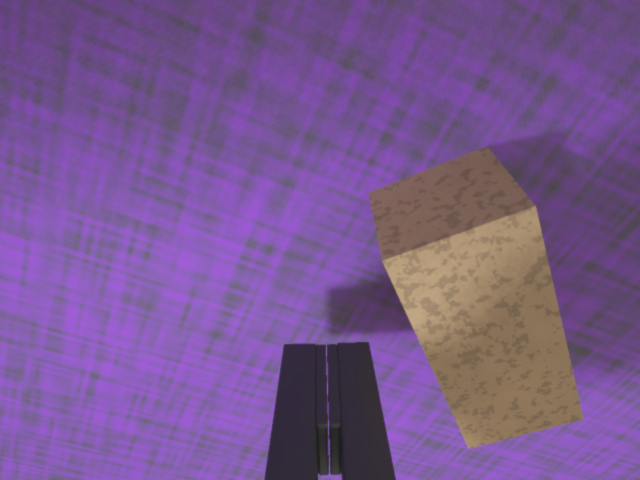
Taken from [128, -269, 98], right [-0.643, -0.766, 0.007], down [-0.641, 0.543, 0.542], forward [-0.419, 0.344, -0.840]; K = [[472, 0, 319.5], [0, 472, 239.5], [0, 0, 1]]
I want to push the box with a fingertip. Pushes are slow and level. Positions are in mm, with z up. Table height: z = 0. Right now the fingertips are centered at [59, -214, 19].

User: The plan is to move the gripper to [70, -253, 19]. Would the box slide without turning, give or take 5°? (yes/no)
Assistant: no

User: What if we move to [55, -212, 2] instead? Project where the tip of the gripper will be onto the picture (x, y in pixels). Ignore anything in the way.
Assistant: [328, 333]
